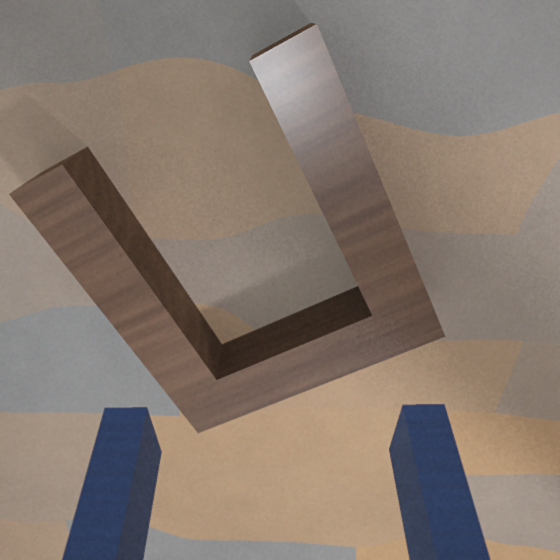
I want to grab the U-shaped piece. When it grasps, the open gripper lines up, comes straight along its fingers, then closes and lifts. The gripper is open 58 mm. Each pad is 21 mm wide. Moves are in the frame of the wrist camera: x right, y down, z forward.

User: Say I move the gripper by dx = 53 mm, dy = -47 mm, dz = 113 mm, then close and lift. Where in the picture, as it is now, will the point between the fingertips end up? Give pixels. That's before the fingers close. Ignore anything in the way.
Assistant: (389, 255)

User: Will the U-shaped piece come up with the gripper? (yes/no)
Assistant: yes
